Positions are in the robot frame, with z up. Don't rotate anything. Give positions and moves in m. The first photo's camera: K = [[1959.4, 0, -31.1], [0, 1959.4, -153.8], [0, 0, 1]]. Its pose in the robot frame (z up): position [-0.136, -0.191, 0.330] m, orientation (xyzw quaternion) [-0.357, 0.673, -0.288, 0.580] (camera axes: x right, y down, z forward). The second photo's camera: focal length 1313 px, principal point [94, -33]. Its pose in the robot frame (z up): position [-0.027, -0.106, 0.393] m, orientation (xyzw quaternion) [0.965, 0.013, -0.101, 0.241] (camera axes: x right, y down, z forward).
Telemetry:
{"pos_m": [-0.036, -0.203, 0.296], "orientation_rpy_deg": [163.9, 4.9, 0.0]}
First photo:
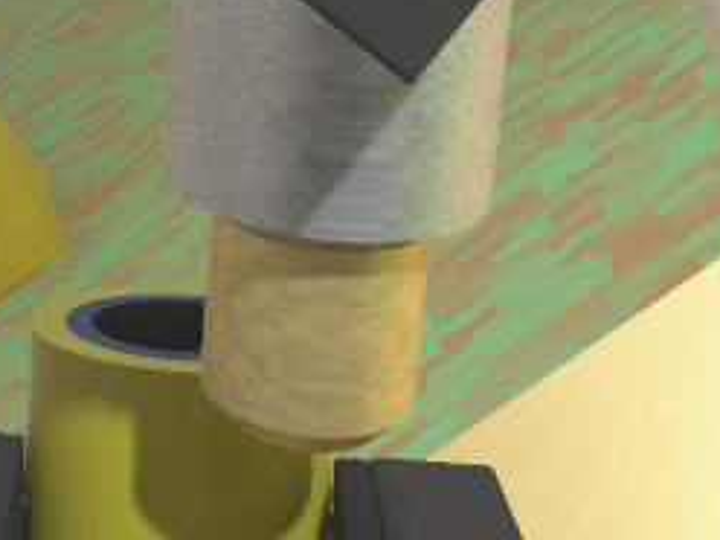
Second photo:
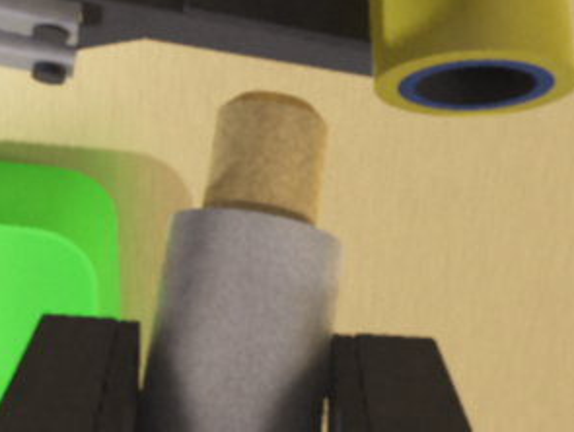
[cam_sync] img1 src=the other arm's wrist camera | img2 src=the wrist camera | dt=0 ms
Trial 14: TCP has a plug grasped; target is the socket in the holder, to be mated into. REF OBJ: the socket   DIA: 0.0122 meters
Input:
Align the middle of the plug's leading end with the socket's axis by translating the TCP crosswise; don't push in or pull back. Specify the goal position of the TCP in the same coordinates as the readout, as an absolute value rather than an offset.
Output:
[-0.016, -0.199, 0.296]
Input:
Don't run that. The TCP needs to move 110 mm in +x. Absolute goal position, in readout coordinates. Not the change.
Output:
[0.074, -0.203, 0.296]
